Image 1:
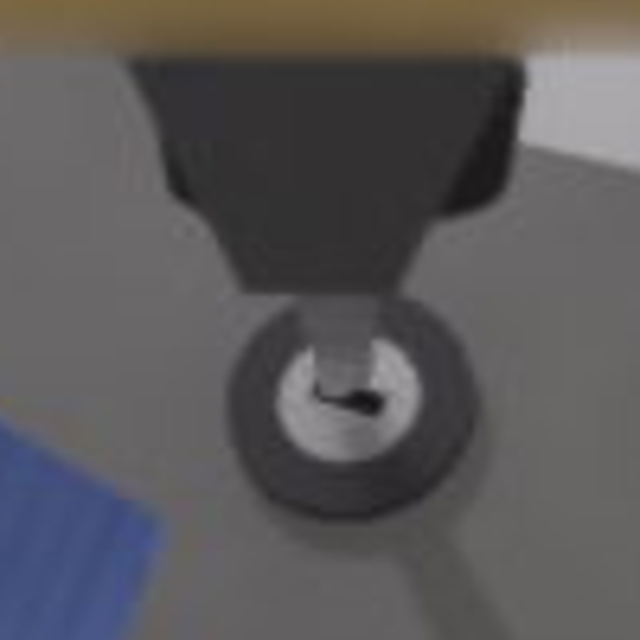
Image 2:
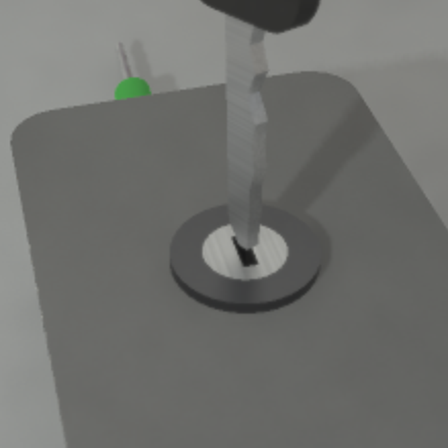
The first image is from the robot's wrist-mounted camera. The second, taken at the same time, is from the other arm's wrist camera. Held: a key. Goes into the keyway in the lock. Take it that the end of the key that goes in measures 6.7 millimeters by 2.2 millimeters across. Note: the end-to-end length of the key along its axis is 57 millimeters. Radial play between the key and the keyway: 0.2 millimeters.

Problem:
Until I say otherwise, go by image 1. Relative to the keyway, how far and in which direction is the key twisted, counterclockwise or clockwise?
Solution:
It's twisted 21° counterclockwise.
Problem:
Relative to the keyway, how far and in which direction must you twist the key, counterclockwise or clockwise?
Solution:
Twist it 21° clockwise.
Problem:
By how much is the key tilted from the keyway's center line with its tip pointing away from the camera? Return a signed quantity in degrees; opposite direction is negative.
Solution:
6
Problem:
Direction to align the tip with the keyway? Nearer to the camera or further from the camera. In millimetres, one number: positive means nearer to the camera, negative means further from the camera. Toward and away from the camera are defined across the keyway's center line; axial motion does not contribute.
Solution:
0.5
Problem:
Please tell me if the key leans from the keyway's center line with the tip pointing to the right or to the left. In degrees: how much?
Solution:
7° left
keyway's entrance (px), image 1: (348,397)
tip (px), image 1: (333,384)
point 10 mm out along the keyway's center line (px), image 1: (332,345)
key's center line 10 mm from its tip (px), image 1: (334,337)
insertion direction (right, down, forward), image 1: [0.15, 0.47, 0.87]
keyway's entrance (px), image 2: (244,250)
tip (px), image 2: (248,244)
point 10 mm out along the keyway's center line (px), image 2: (247,198)
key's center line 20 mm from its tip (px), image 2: (248,117)
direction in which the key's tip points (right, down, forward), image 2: [0.08, 0.77, 0.63]
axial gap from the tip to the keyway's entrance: 2.2 mm
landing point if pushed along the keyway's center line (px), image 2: (247,255)
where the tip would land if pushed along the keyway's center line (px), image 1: (336,395)
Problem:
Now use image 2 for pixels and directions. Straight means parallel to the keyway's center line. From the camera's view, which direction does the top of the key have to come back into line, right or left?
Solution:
Right
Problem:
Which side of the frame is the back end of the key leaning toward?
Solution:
Left
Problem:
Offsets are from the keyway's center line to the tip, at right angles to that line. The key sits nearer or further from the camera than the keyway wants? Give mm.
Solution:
Nearer, 1.0 mm.
